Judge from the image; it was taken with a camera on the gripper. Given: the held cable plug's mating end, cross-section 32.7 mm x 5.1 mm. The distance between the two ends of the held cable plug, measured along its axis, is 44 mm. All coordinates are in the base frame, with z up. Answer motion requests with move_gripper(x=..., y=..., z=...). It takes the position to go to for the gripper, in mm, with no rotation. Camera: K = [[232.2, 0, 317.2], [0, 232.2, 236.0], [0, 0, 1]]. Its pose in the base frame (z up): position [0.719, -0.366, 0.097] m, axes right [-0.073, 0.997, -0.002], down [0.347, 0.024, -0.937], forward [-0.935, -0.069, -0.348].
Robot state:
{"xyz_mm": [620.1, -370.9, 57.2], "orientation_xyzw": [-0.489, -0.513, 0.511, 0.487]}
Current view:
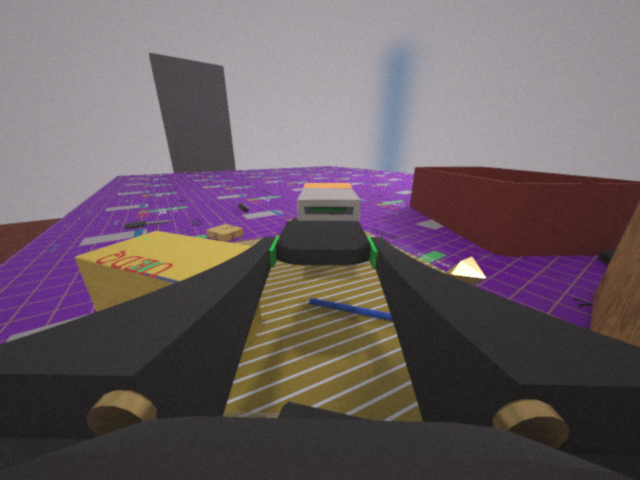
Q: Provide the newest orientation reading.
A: [-0.489, -0.513, 0.511, 0.487]
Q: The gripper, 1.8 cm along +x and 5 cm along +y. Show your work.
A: Now at [620.1, -370.9, 57.2]
Move by [18.0, 50.0, 0.0]
x: 620.1 + 18.0 = 638.1
y: -370.9 + 50.0 = -320.9
z: 57.2 + 0.0 = 57.2
=> move_gripper(x=638.1, y=-320.9, z=57.2)
